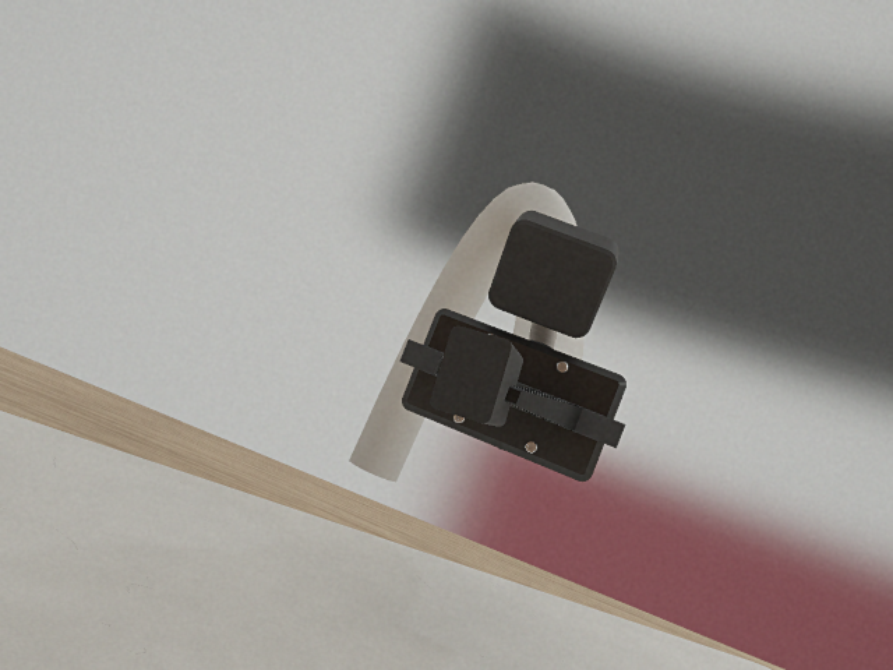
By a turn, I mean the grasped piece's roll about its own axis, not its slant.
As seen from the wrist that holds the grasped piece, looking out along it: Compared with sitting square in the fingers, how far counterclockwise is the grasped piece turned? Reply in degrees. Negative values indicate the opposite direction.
-5
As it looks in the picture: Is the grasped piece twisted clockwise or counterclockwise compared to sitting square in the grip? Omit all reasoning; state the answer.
counterclockwise
